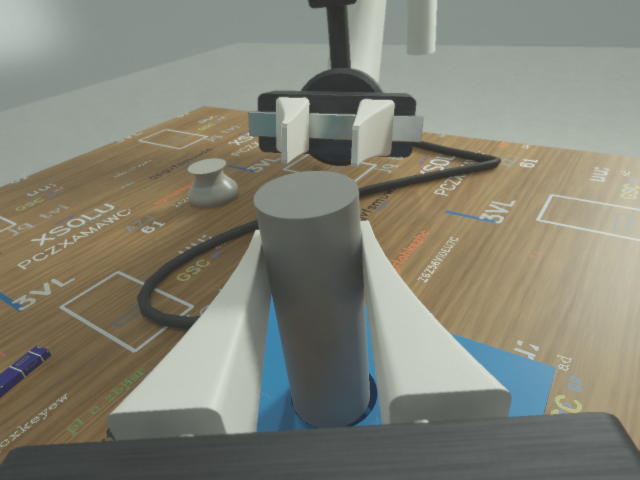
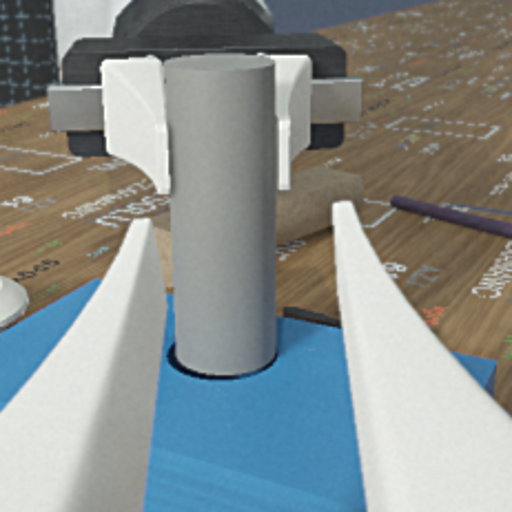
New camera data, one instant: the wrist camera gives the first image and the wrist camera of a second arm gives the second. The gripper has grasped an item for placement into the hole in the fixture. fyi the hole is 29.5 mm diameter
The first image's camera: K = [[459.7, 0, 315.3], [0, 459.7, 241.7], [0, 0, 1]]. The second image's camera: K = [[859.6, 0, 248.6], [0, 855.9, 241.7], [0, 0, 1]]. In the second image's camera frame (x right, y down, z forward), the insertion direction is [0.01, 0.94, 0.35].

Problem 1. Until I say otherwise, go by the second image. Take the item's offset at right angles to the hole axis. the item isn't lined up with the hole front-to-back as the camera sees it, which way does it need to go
forward, toward the camera

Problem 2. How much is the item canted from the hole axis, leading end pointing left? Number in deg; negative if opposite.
0

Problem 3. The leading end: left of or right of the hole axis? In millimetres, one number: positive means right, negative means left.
1

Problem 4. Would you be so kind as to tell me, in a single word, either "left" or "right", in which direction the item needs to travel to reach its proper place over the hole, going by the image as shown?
left

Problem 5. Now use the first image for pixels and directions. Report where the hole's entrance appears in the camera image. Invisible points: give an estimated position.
[333, 392]

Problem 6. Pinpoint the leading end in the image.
[330, 394]

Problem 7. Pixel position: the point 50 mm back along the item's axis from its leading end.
[316, 276]

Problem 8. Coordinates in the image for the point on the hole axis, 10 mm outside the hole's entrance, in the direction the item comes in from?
[331, 372]

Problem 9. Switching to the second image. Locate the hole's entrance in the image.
[222, 353]

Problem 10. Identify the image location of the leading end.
[226, 350]

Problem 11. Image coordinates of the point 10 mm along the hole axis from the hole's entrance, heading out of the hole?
[221, 319]

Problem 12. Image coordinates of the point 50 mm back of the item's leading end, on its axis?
[222, 169]

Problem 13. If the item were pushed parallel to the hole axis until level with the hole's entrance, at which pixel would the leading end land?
[226, 351]

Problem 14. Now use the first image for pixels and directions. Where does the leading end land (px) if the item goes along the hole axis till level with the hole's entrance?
[330, 394]

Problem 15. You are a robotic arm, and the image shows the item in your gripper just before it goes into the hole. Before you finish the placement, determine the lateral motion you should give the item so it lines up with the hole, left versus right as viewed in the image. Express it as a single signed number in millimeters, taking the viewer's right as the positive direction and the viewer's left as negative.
+1 mm

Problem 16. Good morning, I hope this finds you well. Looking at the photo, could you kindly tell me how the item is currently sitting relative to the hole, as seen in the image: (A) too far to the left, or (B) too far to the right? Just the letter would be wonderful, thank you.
A
